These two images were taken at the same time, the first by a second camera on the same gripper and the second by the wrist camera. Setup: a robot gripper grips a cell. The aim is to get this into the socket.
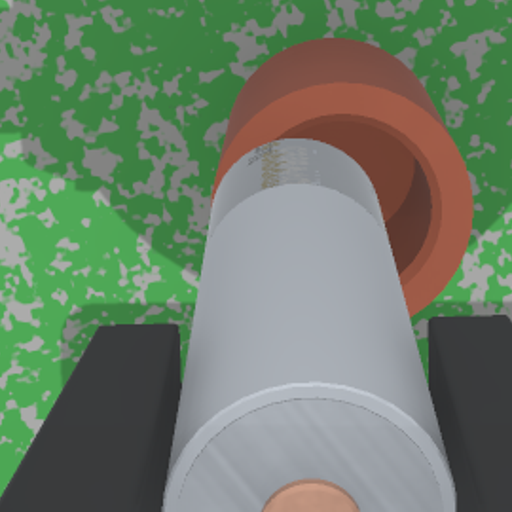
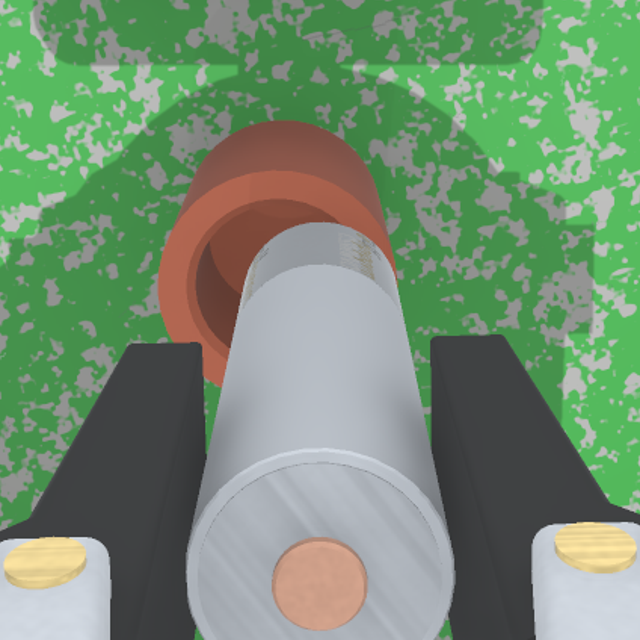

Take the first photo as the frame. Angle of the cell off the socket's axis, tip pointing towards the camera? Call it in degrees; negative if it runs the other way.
1
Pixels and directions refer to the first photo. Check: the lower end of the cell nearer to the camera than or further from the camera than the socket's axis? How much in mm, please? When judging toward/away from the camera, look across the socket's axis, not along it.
0.5 mm nearer
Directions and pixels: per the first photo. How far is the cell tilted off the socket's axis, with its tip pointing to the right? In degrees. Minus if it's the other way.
-1
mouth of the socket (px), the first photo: (342,211)
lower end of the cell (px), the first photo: (295,219)
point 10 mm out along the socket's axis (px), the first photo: (345,235)
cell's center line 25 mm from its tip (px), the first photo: (299,292)
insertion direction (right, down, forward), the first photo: [-0.02, -0.16, 0.99]
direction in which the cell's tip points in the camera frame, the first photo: [-0.03, -0.18, 0.98]
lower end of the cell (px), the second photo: (320,296)
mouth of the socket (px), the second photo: (277,287)
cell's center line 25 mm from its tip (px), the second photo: (320,364)
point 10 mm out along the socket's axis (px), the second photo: (275,312)
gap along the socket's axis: 3.6 mm
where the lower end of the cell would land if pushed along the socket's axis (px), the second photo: (320,288)
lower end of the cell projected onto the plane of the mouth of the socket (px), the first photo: (295,211)
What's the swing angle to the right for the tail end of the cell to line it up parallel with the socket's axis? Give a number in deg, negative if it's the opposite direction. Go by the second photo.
1
